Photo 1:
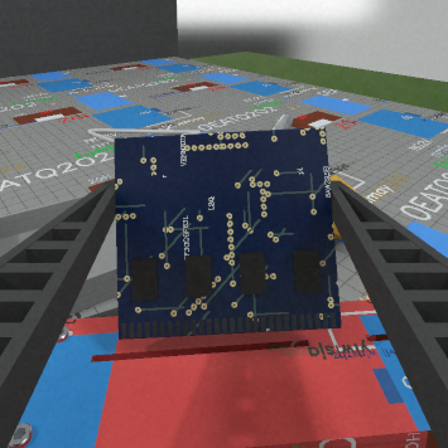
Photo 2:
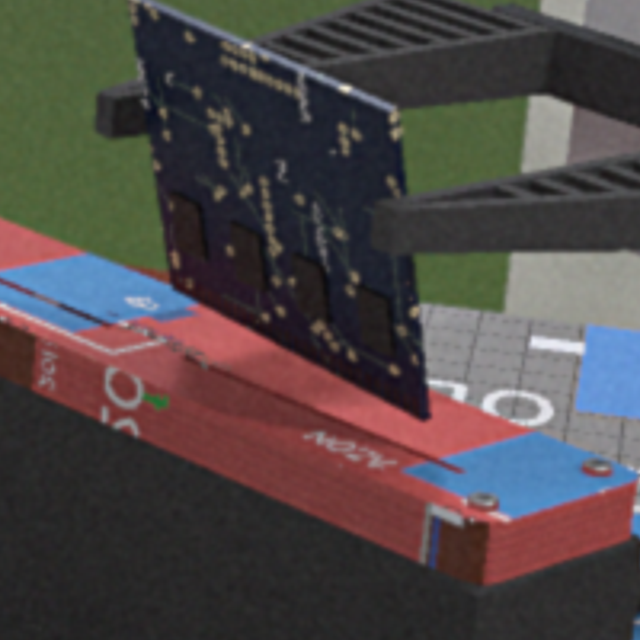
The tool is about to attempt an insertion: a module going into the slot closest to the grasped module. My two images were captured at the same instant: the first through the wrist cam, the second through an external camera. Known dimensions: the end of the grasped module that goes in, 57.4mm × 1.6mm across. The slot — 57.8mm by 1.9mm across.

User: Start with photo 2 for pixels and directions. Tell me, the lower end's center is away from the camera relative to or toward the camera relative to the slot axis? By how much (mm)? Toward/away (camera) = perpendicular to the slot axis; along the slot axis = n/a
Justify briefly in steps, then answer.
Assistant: Photo 2: lower end at (296, 352), slot at (318, 412)
Photo 1: lower end at (230, 332), slot at (202, 350)
Let g be the gap along the axis, d the offset away from photo 2's camera, and s the offset to the right in photo 2
s ≈ -4.1 mm
In photo 2 it looks 8.6 mm out along the axis: 0.94 g + 0.33 d = 8.6
In photo 1 it looks 3.5 mm out along the axis: 0.67 g - 0.54 d - 0.5 s = 3.5
Solving: g = 7.0 mm, d = 6.0 mm
Answer: 6.0 mm away
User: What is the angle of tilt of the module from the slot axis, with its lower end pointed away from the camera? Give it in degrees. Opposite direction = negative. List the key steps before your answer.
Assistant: If it were straight, the module would be seen about 71° from end-on
It's seen about 57° from end-on
Its back end leans 71 - 57 = 14° toward the camera, so its lower end points away from the camera
Answer: 14
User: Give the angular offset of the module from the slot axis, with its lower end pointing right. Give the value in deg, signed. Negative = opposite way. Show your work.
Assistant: Lower end at (296, 352)
50 mm back along its center line: (258, 58)
If it were straight, that would be at (329, 27)
The difference has a component of 66.0 px left
At about 6.96 px/mm, that's 66.0 / 6.96 = 9.5 mm
Its back end leans asin(9.5 / 50) = 11° that way, so its lower end points right
Answer: 11
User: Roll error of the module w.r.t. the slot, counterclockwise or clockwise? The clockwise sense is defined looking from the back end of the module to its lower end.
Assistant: Clockwise
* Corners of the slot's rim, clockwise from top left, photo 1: (94, 355), (305, 339), (307, 346), (92, 362)
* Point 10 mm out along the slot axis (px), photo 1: (202, 319)
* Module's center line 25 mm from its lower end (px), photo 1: (224, 232)
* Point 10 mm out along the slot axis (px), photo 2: (324, 348)
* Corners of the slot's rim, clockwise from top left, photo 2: (181, 358), (190, 356), (465, 470), (456, 472)
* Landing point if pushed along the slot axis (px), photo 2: (292, 396)
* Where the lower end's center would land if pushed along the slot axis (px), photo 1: (229, 354)
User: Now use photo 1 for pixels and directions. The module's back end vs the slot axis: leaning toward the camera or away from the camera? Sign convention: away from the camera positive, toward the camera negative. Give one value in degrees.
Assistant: 18
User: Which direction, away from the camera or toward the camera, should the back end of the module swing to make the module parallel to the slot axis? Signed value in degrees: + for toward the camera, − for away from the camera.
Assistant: 18
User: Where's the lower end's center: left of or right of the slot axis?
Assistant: Right
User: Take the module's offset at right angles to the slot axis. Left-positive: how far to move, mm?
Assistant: 7.2 mm
